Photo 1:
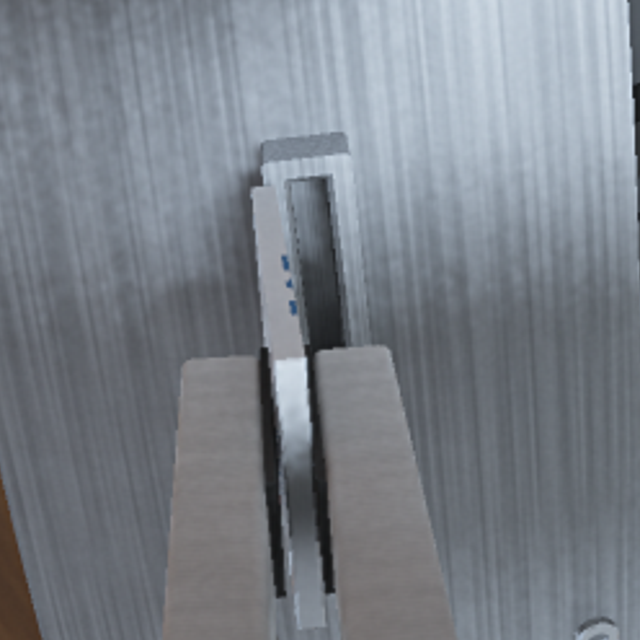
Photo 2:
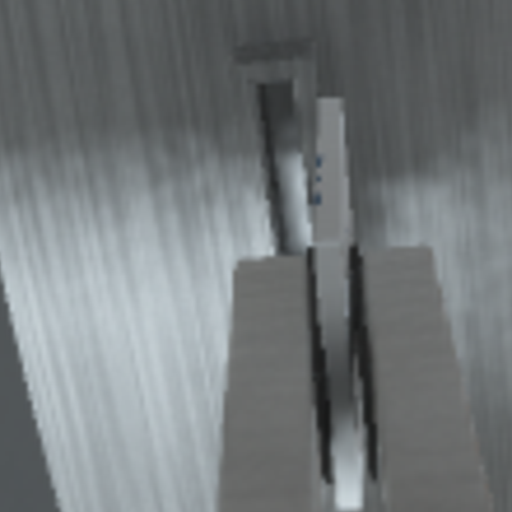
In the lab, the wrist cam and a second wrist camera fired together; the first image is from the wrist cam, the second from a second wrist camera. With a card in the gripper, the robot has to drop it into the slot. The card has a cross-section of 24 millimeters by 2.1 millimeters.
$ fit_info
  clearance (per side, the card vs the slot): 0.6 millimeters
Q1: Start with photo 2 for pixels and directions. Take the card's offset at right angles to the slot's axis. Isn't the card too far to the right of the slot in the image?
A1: Yes
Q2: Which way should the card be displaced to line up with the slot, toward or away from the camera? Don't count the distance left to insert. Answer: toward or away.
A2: toward
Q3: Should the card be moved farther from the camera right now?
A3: No
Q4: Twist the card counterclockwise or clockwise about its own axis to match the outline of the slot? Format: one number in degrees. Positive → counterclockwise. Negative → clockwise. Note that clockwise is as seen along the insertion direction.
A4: +2
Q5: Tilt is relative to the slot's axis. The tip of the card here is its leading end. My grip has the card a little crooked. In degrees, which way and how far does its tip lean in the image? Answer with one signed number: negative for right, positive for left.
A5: -2°
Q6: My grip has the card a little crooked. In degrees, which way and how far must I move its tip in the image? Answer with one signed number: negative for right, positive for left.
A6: 2°
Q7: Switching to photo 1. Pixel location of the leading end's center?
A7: [272, 305]
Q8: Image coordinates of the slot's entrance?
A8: [323, 308]
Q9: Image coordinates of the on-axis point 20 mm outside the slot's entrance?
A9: [338, 417]
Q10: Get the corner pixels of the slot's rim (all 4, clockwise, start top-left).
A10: [290, 184], [327, 180], [354, 421], [319, 425]
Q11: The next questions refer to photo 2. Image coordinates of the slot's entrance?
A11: [290, 206]
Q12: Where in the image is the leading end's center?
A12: [339, 213]
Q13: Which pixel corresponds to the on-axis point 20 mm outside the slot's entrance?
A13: [291, 305]
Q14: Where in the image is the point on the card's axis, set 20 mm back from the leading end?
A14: [339, 309]
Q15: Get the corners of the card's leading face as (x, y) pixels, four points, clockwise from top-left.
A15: [319, 97], [341, 96], [358, 319], [337, 321]
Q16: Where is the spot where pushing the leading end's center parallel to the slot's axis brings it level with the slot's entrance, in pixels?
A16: [339, 211]
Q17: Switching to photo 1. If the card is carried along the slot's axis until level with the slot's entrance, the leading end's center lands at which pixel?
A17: [272, 303]
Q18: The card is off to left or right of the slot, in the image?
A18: Left
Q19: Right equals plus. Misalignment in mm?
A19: -4.6 mm
